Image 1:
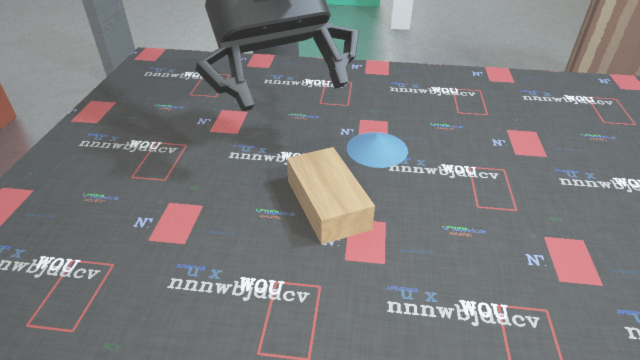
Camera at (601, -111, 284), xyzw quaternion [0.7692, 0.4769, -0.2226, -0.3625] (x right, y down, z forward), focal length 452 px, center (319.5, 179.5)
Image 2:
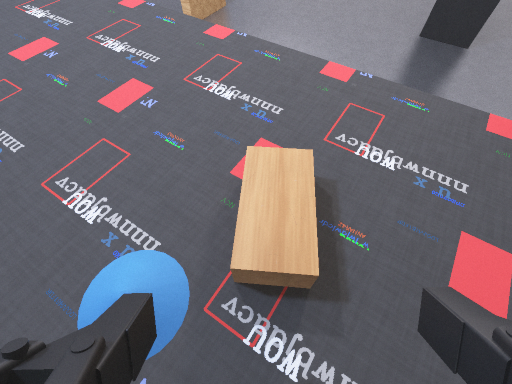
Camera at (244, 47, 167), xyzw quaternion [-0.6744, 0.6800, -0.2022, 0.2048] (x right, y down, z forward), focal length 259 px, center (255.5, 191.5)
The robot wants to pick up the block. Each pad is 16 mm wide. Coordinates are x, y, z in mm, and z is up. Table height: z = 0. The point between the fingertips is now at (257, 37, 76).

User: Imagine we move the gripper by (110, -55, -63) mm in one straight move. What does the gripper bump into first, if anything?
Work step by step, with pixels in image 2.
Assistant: Path of the gripper's tip: (287, 312) to (341, 167)
Height above the table: 76 mm to 13 mm
After 92 mm, a finger hits the block at (248, 206).
Answer: The block

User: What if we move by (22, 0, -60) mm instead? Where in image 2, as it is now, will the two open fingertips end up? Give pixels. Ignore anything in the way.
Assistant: (198, 288) and (350, 285)

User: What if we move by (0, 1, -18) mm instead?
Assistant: (168, 322) and (393, 317)
